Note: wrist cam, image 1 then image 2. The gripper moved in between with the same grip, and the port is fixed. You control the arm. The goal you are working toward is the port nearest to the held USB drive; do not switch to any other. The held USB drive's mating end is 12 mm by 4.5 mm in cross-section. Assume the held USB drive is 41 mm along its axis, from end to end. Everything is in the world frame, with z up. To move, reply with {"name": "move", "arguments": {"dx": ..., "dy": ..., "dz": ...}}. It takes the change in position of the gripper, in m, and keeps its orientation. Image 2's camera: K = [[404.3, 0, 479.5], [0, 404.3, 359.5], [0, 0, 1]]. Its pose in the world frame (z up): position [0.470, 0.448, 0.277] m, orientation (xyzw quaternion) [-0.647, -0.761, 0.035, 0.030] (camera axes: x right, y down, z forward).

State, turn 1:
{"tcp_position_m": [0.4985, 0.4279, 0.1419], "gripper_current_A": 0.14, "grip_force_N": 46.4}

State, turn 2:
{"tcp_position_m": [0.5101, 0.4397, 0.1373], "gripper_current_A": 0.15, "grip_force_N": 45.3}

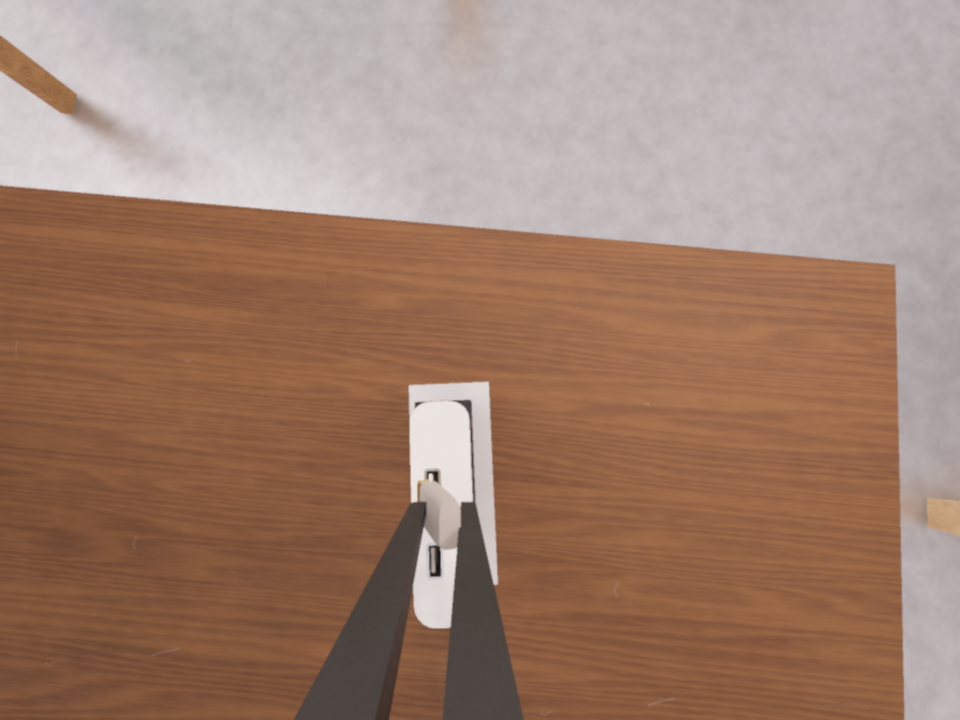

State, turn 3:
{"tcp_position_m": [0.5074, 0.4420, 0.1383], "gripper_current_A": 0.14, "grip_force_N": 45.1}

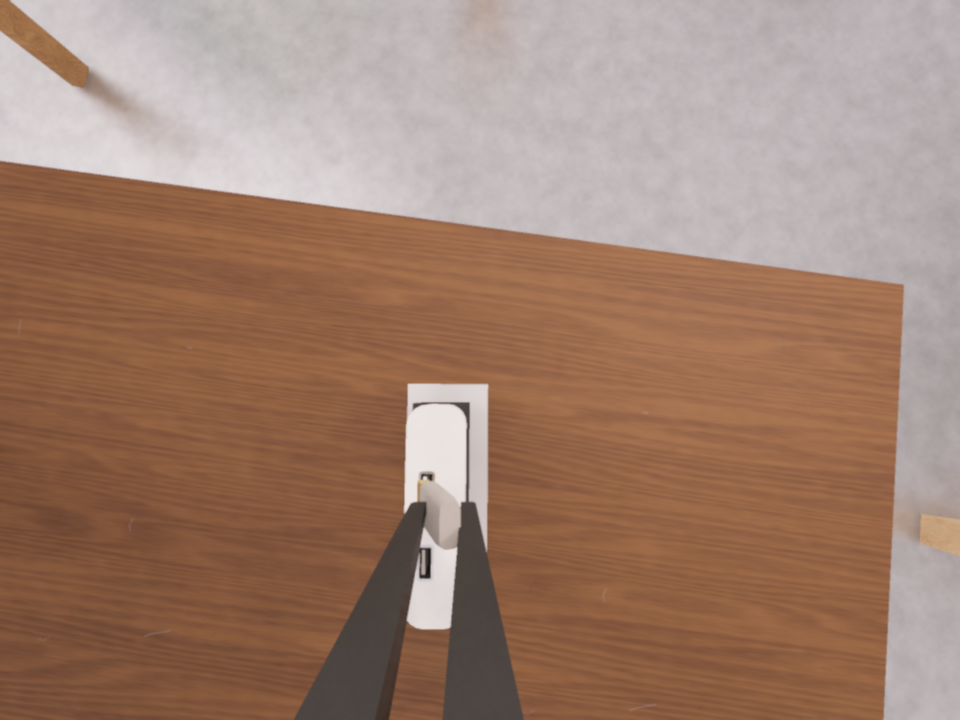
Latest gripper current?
0.14 A

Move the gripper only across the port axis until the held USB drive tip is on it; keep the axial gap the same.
{"name": "move", "arguments": {"dx": 0.0001, "dy": 0.0000, "dz": 0.0000}}

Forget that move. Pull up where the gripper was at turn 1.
[0.4985, 0.4279, 0.1419]

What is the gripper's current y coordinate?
0.4420

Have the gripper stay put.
{"name": "move", "arguments": {"dx": 0.0000, "dy": 0.0000, "dz": 0.0000}}
